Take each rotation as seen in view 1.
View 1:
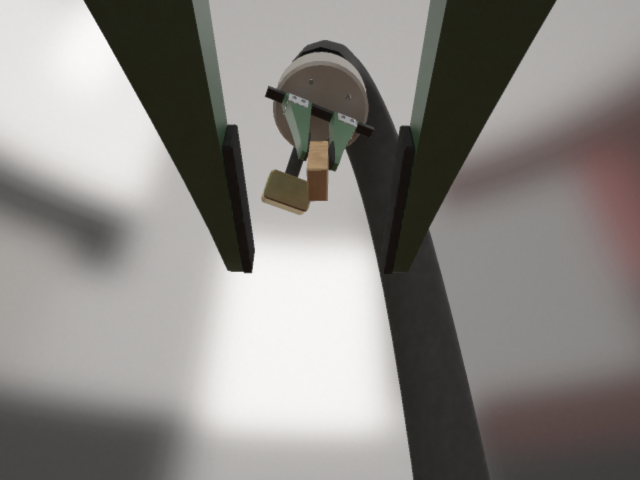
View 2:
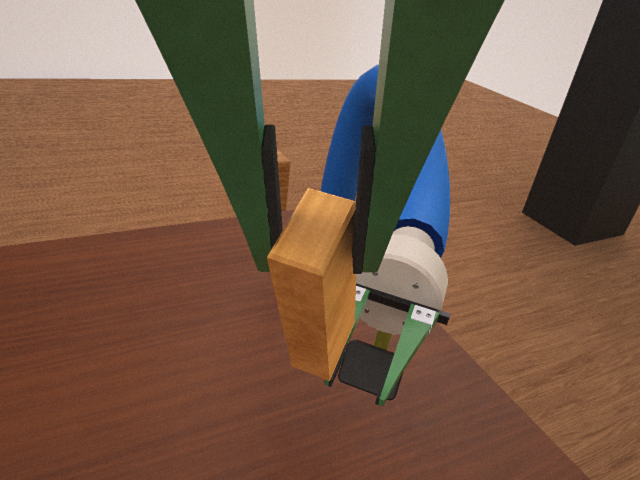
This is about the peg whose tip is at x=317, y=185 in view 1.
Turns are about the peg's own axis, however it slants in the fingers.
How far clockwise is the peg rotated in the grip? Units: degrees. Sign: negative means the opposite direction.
-23
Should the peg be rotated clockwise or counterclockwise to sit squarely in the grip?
clockwise
